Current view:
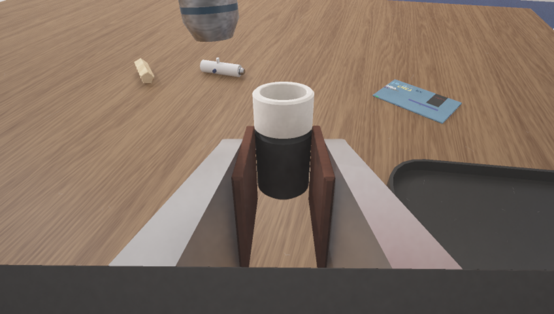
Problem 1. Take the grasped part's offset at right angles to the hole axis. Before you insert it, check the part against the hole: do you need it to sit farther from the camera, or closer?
Farther
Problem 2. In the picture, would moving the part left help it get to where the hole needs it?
No
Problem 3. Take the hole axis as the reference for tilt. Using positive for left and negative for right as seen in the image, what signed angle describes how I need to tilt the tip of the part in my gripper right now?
2.5°
